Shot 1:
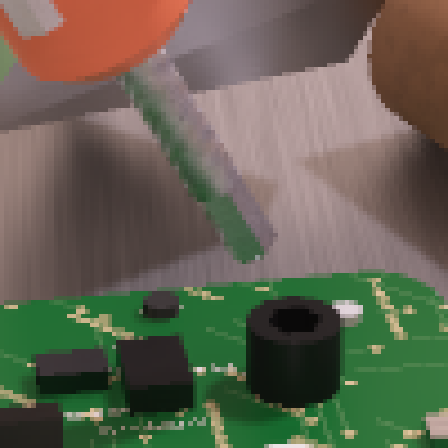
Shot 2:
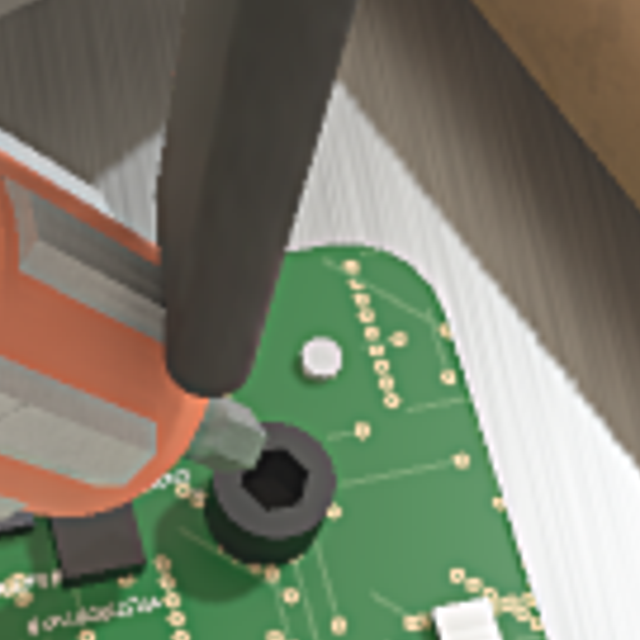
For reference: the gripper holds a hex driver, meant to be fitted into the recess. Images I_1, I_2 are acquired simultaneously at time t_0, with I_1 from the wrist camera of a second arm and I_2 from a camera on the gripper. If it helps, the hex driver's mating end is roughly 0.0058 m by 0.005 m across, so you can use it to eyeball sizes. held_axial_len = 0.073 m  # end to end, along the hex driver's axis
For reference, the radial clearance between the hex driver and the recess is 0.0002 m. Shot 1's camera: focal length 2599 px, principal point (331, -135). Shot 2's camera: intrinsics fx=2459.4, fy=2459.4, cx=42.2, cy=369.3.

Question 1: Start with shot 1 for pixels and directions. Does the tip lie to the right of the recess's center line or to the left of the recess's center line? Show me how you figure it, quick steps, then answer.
Tip at (255, 247), recess at (294, 319)
Gap along the axis ≈ 9.0 mm
Pushed straight in, it lands at (255, 319)
Its miss has a component of 39.7 px to the left
Scale that way ≈ 8.94 px/mm
Offset = 39.7 / 8.94 = 4.4 mm
So: left

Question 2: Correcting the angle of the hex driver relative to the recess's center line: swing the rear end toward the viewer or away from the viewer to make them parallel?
away
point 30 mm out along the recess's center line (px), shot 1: (297, 74)
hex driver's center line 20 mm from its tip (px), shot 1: (173, 116)
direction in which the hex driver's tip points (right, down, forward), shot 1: [0.42, 0.77, 0.48]
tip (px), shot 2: (235, 441)
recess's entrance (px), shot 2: (274, 479)
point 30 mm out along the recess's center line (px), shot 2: (325, 337)
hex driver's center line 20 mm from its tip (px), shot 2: (149, 402)
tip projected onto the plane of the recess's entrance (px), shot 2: (223, 479)
